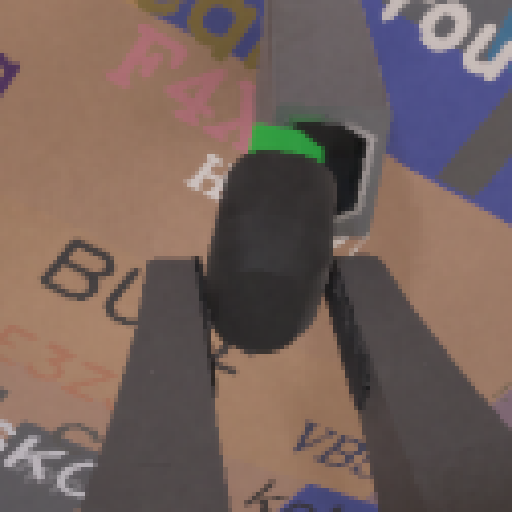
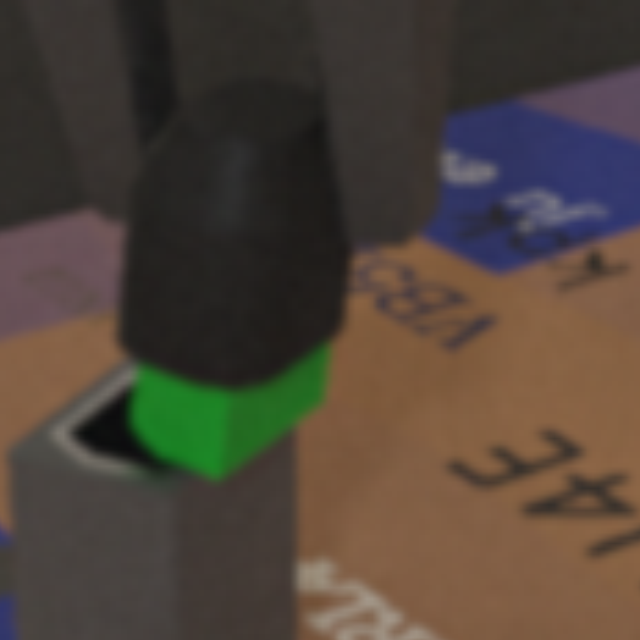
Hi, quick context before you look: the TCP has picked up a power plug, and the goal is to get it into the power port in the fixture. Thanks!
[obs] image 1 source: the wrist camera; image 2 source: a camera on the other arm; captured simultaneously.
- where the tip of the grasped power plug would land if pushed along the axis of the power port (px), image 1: [279, 173]
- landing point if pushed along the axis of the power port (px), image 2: [221, 432]
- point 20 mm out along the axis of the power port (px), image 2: [147, 195]
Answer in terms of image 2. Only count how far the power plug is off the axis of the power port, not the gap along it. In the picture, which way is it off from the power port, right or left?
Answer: right
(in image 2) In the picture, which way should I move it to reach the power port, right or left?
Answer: left
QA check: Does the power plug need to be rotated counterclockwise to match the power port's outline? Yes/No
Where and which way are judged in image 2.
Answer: Yes
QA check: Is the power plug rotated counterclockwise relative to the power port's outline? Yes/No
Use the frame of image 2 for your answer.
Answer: No
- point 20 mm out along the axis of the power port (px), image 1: [337, 265]
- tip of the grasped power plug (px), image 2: [221, 422]
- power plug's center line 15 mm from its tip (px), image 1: [270, 244]
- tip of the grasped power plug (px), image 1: [280, 177]
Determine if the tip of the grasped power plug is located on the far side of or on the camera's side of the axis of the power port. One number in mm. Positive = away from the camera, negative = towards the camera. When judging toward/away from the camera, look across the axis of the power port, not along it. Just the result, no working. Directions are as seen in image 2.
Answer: -3
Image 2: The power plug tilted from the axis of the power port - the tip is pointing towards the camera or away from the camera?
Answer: away
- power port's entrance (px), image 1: [324, 174]
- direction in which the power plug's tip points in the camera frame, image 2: [-0.09, 0.92, 0.39]
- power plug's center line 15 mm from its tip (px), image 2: [239, 258]
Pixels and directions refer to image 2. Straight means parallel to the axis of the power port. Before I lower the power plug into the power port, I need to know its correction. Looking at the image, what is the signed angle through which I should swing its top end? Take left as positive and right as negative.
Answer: 7°
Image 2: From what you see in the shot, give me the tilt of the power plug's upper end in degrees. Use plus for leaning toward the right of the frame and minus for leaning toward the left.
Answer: 7°
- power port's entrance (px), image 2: [154, 417]
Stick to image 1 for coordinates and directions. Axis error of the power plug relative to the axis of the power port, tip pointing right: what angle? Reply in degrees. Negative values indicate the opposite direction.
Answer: +7
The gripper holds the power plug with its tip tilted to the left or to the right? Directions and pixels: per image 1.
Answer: The tip is tilted to the right.
